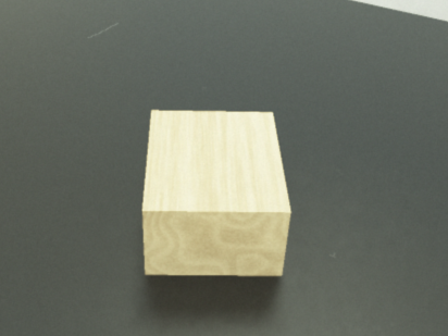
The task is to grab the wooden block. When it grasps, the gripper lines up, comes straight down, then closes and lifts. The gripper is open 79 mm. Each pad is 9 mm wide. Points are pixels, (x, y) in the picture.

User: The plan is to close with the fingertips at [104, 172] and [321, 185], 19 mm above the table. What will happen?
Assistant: It's held firmly, and lifts cleanly.
